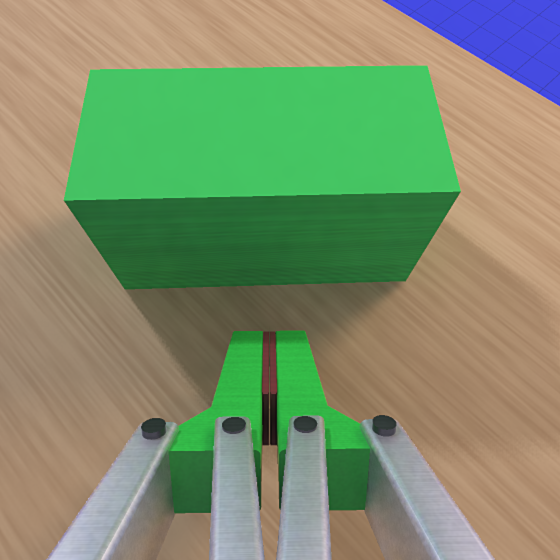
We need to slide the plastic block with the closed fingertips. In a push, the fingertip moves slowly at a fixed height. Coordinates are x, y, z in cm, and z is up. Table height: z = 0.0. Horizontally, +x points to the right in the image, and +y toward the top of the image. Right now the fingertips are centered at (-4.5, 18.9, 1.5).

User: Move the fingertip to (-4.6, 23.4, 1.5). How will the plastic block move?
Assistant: It slides along with almost no turn.
